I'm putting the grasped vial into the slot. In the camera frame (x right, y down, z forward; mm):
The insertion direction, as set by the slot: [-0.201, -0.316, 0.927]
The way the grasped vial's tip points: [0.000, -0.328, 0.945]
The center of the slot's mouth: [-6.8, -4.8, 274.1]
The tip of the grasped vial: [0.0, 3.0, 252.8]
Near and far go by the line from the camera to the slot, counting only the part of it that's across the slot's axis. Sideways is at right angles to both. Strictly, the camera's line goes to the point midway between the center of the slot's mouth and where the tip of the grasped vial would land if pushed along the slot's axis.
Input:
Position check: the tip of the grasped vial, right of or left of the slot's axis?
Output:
Right
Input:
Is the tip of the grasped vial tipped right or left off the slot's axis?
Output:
Right
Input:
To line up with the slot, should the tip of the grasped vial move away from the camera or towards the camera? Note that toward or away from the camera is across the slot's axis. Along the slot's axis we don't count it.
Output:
Towards
